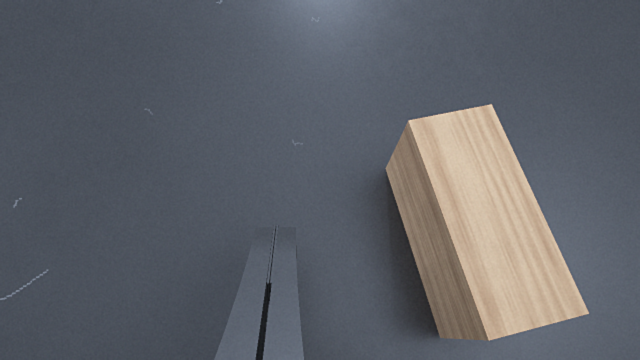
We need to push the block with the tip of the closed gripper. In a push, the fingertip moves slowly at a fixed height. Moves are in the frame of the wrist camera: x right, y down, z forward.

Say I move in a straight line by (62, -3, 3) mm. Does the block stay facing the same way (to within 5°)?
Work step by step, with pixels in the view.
The push goes from (276, 234) to (461, 222).
In the view, it goes mostly right.
The center of mass is at (465, 225). Projected to the push's height, it's at (472, 220).
The push's line passes through the center of mass.
Pushing right, through the center of mass, slides it with almost no turn.
Answer: Yes.
